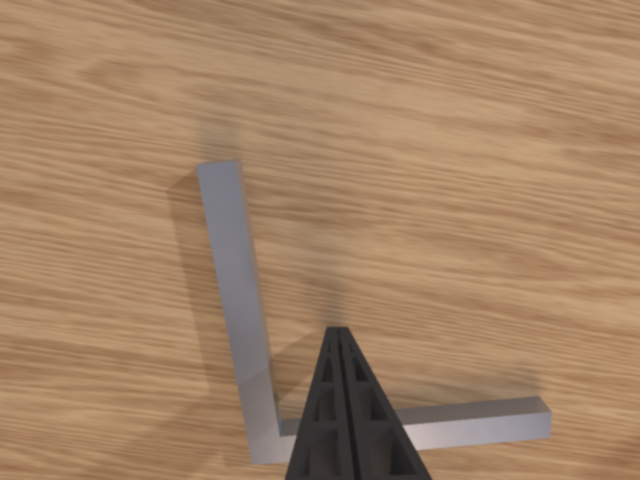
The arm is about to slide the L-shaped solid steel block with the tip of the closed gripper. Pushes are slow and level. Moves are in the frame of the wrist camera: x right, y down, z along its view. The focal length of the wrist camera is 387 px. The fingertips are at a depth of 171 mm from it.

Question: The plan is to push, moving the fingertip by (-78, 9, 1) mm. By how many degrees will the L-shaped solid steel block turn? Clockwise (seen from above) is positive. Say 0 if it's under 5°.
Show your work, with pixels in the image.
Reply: The push goes from (337, 339) to (162, 358).
In the image, it goes mostly left.
The center of mass is at (329, 376).
The push's line passes above the center of mass.
Pushing left, above the center of mass, turns it counterclockwise.
Answer: -10
